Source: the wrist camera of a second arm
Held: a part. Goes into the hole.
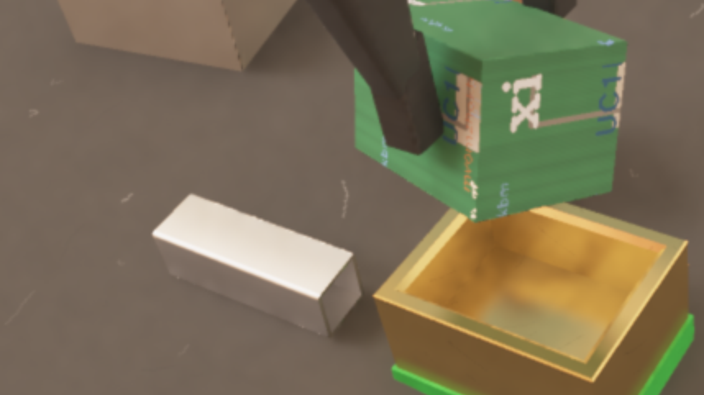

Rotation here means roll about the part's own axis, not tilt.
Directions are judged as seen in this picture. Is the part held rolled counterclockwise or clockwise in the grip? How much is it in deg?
Clockwise, 20°
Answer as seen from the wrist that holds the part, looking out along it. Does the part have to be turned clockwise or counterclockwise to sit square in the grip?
Counterclockwise
